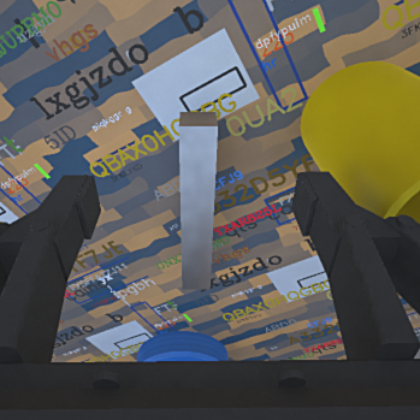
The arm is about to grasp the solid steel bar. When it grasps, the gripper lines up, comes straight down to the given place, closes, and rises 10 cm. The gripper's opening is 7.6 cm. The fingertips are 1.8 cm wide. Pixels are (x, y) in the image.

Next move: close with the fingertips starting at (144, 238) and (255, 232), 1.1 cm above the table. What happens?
It's held firmly, and lifts cleanly.
